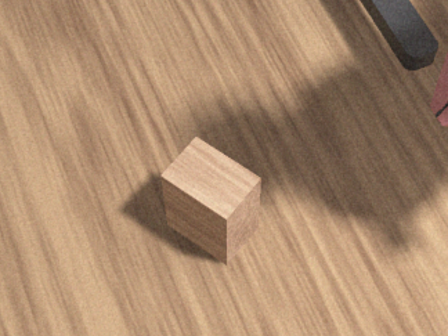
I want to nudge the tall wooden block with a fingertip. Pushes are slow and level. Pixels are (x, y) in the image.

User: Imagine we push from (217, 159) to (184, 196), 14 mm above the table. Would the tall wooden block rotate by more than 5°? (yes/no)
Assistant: yes
